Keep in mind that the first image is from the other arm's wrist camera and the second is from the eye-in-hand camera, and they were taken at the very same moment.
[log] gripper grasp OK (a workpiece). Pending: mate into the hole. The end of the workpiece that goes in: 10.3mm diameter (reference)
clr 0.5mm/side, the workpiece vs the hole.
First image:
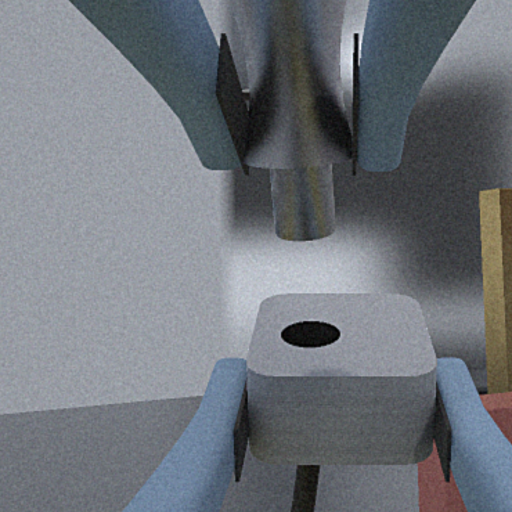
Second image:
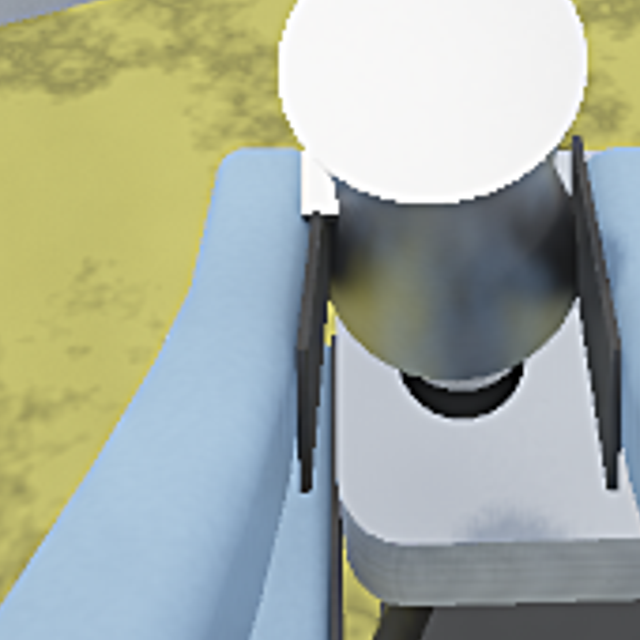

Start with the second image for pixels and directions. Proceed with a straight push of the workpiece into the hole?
Not yet. Tilt the workpiece's tail end 3° right, pivoting on its tip. Shift the workpiece 7 mm away from the camera. Then slide it straight in.
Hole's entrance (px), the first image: (310, 333)
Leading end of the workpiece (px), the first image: (305, 232)
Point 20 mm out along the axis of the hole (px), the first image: (309, 231)
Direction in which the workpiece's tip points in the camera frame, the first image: [0.06, 0.97, 0.25]
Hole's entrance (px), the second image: (460, 354)
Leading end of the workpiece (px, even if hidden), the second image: (461, 325)
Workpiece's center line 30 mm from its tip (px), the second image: (439, 132)
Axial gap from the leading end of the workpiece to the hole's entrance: 22 mm
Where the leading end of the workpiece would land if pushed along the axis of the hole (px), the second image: (458, 431)
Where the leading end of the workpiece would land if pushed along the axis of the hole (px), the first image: (306, 350)
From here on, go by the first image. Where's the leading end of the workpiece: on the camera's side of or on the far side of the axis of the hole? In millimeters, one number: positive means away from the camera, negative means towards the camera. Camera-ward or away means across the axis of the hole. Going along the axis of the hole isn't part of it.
-7
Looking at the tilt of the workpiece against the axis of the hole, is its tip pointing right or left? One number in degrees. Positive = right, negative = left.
+3
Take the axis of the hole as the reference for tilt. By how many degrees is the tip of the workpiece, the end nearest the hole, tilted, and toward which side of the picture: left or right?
3° to the right
